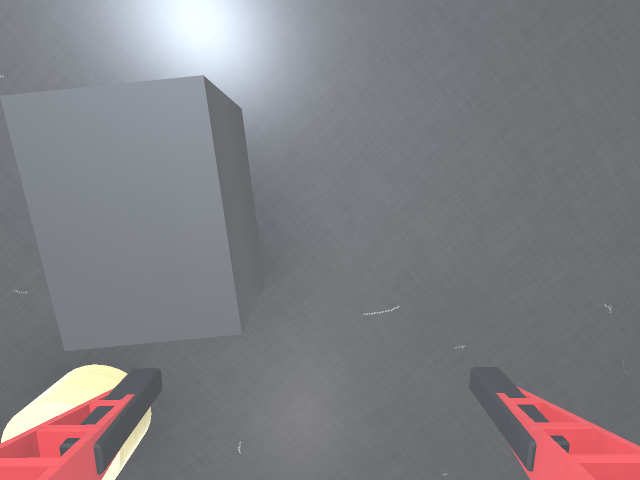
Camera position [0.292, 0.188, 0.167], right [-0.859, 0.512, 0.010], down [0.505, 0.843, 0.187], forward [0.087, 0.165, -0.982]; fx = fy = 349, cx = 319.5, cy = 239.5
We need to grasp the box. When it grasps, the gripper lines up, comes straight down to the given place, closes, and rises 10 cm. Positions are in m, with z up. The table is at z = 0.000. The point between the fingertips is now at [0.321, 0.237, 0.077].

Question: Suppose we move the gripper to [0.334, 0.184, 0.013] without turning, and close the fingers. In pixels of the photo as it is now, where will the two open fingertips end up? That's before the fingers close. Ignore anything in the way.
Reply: [131, 215] and [328, 215]

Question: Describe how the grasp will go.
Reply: A finger hits the box on the way in.
